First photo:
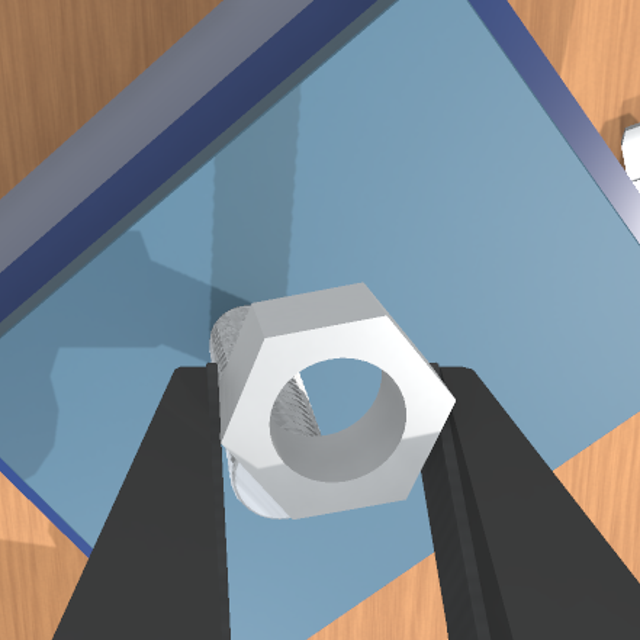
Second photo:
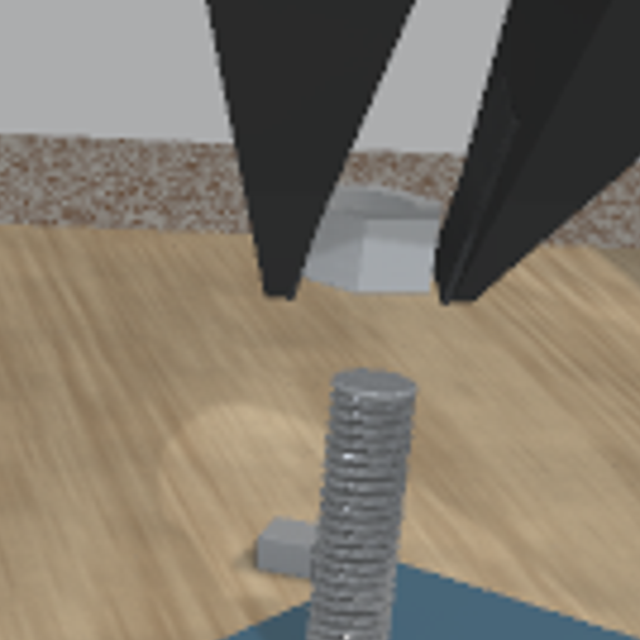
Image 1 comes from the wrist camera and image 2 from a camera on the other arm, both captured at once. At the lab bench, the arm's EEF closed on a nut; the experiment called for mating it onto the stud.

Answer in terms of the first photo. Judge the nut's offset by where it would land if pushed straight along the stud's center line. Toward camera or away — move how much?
12 mm away from the camera.
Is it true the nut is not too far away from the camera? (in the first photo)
Yes
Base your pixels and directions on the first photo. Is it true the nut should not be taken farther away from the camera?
No
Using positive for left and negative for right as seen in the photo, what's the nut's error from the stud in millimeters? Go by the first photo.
-6 mm
